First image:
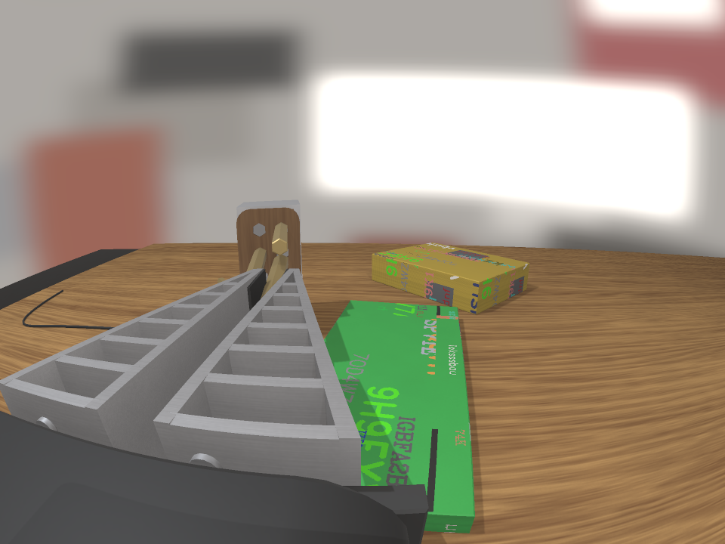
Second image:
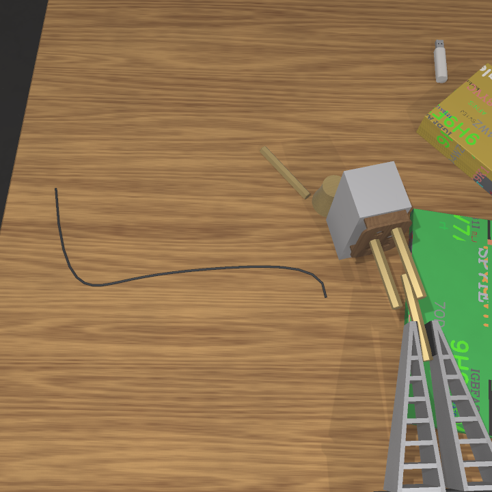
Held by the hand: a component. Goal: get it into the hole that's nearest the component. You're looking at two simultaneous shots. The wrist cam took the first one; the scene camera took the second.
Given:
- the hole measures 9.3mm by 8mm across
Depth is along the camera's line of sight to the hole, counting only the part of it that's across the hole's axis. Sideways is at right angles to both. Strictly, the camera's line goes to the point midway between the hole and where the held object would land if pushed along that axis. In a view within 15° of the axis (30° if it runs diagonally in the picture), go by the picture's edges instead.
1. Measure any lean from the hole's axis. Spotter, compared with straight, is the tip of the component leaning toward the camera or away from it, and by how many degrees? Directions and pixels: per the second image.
Toward the camera, 2°
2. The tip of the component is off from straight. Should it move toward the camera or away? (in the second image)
away
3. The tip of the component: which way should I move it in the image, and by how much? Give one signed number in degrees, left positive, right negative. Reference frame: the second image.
6°
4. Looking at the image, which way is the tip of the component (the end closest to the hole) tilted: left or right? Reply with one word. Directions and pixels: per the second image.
right
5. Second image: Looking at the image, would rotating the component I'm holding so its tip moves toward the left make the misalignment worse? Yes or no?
No
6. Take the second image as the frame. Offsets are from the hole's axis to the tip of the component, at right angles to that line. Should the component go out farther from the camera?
Yes
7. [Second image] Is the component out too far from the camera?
No
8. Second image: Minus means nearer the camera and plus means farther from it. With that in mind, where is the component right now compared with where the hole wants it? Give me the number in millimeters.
-2.7 mm
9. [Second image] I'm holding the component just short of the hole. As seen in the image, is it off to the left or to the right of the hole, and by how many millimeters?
To the right, 1.0 mm
